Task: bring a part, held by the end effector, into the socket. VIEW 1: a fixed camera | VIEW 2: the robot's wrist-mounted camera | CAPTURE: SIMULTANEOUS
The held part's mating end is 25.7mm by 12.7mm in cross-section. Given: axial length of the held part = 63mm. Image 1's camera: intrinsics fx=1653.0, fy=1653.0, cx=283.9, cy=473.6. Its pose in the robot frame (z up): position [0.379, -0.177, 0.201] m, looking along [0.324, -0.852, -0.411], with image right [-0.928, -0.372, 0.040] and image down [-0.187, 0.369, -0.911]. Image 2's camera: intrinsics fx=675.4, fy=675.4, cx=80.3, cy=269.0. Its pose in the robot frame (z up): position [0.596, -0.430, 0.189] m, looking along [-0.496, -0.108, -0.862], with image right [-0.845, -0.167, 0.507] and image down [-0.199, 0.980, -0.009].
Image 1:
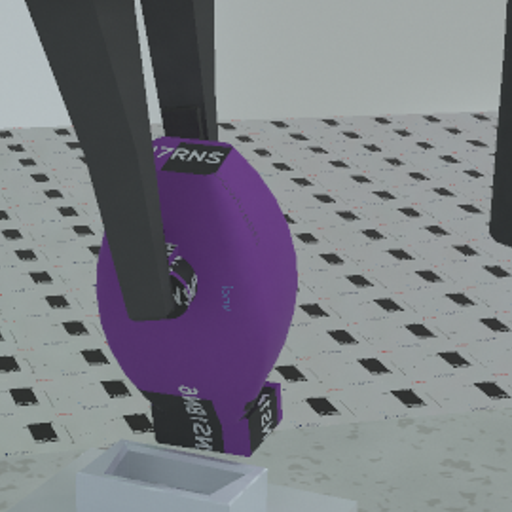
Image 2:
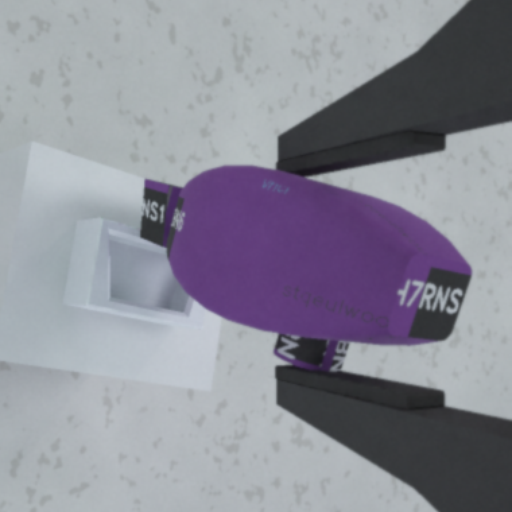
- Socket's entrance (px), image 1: (172, 469)
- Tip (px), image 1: (213, 432)
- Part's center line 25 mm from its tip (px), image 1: (203, 330)
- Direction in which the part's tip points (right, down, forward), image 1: [0.06, 0.77, 0.63]
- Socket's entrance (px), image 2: (155, 276)
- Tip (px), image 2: (181, 216)
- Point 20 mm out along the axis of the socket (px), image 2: (215, 276)
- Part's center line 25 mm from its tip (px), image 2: (256, 240)
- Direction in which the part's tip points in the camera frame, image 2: [-0.45, -0.26, 0.85]
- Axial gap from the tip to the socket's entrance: 3.2 mm
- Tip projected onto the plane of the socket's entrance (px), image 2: (173, 217)
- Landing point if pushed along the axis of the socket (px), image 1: (213, 446)
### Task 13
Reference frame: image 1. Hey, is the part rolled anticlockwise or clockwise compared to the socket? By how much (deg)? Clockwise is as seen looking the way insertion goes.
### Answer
4.4° anticlockwise
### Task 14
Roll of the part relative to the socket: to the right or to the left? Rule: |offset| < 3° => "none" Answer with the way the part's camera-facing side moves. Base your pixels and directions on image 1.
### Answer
Right
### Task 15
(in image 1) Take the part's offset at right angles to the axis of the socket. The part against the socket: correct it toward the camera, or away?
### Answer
toward the camera
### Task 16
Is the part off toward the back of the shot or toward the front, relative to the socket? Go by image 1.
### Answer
Toward the back
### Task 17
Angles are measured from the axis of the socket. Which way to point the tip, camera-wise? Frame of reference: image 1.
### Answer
Toward the camera.
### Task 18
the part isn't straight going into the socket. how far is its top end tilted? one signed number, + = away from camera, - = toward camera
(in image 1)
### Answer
-14.6°
